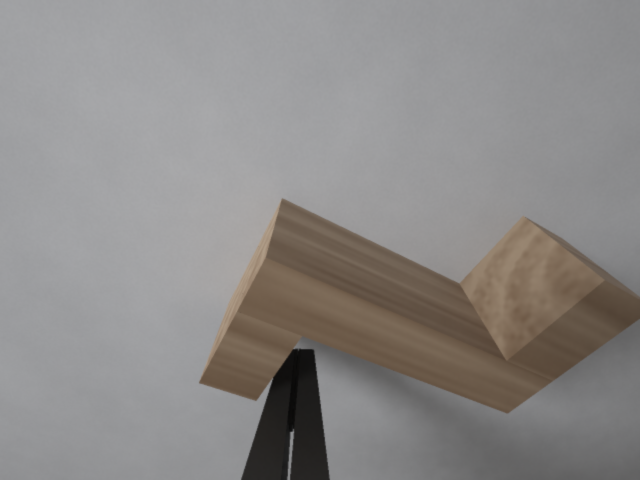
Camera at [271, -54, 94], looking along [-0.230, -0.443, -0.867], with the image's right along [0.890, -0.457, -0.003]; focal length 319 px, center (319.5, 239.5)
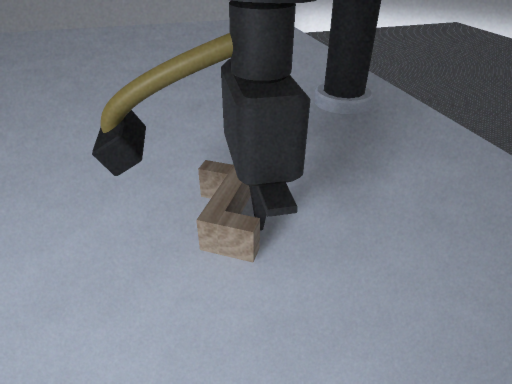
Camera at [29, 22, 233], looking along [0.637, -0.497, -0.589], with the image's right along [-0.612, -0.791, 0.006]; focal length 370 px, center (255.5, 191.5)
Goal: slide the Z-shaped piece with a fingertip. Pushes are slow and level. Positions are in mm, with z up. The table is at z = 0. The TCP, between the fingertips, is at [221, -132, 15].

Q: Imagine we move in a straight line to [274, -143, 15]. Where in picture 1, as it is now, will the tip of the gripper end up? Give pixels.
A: [448, 322]

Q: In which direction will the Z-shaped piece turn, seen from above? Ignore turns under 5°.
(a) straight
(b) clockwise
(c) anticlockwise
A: c

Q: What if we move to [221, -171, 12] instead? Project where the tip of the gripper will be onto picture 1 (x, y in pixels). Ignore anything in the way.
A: [343, 404]
